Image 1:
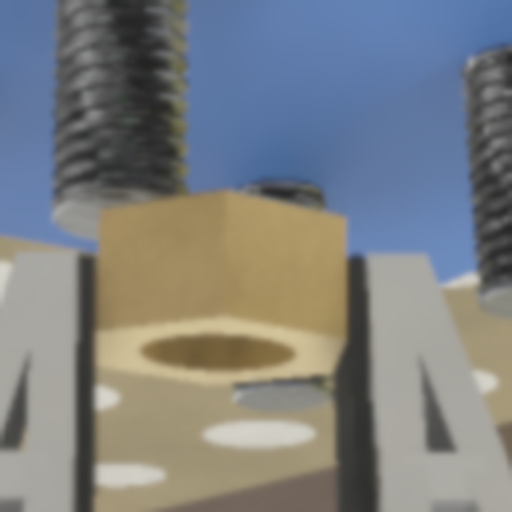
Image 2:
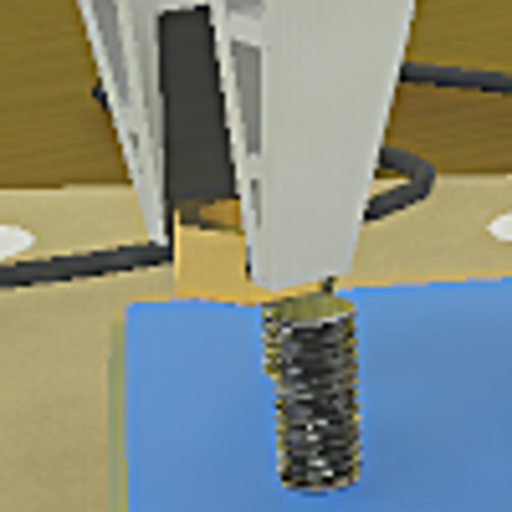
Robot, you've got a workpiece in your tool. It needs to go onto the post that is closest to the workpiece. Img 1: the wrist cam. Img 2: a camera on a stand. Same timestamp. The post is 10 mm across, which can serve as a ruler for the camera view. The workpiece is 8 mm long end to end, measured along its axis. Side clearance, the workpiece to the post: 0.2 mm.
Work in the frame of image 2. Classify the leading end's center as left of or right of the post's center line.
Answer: Left

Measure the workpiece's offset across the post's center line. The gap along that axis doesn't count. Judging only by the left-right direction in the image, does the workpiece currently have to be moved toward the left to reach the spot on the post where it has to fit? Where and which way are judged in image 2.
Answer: No

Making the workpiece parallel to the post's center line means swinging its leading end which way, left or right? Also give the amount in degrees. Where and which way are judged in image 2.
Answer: 2.5° right

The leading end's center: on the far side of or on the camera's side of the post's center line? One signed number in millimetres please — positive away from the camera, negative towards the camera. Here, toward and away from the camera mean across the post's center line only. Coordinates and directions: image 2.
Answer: 3

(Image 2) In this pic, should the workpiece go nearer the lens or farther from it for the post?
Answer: Nearer

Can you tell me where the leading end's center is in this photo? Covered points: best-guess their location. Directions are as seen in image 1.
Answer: (219, 230)

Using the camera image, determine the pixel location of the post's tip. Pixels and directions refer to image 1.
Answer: (120, 220)

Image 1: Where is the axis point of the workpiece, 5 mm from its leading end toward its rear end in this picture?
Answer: (218, 302)

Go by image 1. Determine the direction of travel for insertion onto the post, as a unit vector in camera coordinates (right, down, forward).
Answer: [0.00, -0.94, 0.35]

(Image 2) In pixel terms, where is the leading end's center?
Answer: (246, 282)

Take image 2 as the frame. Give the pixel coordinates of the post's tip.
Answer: (313, 306)

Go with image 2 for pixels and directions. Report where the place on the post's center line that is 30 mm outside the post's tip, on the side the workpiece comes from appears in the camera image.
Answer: (303, 55)

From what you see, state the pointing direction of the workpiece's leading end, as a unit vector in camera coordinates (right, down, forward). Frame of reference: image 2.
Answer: [-0.05, 0.97, 0.22]

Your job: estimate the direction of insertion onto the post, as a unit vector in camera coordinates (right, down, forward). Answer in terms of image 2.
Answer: [-0.01, 0.98, 0.22]

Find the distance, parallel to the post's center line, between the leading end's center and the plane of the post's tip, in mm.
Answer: 2 mm

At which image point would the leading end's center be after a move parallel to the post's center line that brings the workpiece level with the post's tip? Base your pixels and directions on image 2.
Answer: (247, 302)

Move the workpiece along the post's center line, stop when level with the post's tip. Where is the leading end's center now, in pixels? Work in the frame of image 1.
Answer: (219, 198)
